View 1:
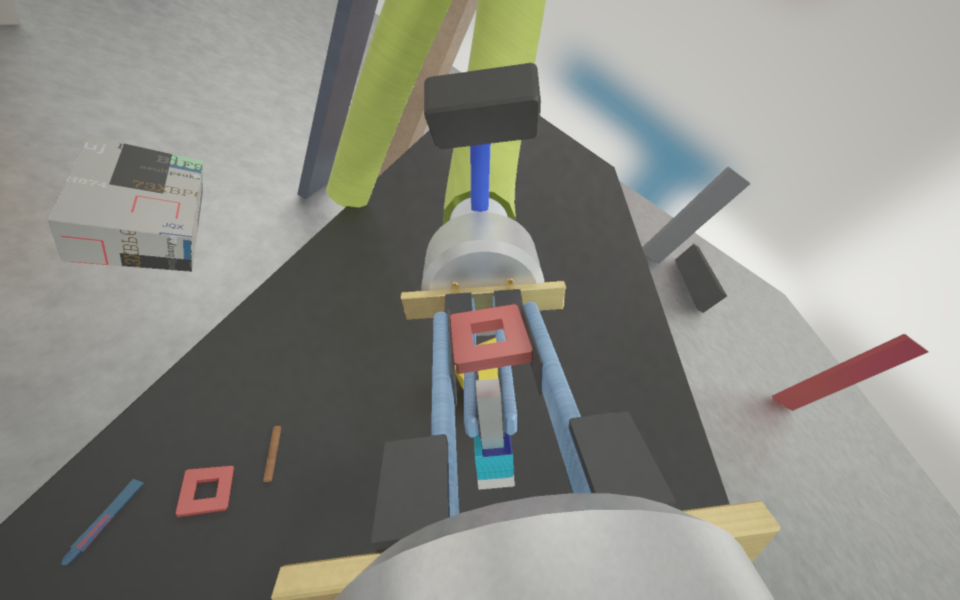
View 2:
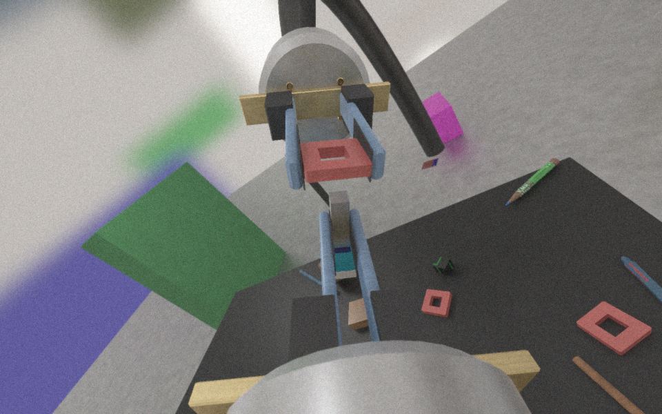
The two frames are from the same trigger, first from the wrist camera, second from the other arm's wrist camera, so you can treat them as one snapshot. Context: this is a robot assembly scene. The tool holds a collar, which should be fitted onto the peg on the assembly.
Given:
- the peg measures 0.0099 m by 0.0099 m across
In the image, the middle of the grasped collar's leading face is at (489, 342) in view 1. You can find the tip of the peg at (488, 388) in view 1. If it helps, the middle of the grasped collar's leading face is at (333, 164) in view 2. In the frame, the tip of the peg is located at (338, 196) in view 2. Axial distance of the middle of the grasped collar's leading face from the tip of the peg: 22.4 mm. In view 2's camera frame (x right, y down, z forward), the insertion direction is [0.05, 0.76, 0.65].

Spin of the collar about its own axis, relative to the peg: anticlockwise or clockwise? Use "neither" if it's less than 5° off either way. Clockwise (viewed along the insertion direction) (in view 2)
neither
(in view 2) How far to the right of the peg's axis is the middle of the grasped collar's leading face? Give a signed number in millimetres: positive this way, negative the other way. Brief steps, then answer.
Leading end at (333, 164), peg at (338, 196)
Gap along the axis ≈ 22.4 mm
Pushed straight on, it lands at (335, 201)
Its miss has a component of 3.6 px to the left
Scale that way ≈ 1.88 px/mm
Offset = 3.6 / 1.88 = 1.9 mm
Answer: -1.9
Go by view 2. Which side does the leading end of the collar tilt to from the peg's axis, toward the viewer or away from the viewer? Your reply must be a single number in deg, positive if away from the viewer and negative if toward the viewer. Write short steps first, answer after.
If it were straight, the collar would be seen about 59° from end-on
It's seen about 62° from end-on
Its tail end leans 62 - 59 = 3° away from the viewer, so its leading end points toward the viewer
Answer: -3
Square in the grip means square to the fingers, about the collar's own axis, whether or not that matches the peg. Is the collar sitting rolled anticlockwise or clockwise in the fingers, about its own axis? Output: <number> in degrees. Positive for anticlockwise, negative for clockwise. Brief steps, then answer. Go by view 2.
Across its leading end, its midline runs from (303, 167) to (363, 161)
Square in the fingers, that would run from (303, 166) to (363, 161)
So it's rolled about 2° anticlockwise
Answer: 2
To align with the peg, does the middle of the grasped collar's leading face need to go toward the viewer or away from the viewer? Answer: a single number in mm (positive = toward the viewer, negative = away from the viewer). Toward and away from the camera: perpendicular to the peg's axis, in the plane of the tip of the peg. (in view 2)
-3.7
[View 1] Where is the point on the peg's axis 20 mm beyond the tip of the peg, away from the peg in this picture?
(485, 353)
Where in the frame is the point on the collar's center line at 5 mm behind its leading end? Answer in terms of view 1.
(488, 333)
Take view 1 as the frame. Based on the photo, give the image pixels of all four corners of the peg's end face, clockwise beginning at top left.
(475, 380), (498, 378), (500, 396), (476, 398)
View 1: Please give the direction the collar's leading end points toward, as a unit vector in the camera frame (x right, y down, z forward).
[0.10, 0.79, 0.60]
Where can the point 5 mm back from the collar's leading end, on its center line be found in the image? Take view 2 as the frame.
(333, 154)
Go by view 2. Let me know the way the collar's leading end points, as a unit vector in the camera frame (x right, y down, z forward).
[0.02, 0.79, 0.61]
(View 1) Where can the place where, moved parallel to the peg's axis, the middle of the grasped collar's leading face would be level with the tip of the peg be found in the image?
(492, 381)
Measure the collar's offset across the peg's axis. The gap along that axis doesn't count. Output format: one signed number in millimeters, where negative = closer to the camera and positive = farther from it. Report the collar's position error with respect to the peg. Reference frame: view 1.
3.5
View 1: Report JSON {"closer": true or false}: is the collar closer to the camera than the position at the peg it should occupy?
{"closer": false}
